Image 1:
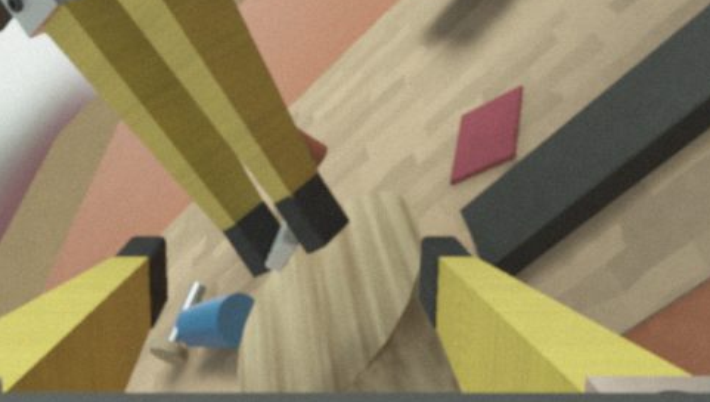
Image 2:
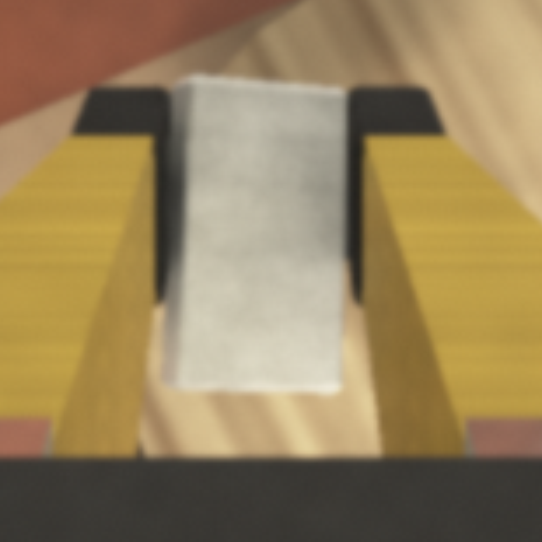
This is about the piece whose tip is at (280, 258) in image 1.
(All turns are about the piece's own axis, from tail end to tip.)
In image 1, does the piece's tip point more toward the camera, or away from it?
Toward
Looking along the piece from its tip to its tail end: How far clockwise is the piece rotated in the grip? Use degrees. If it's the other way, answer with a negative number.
-23.3
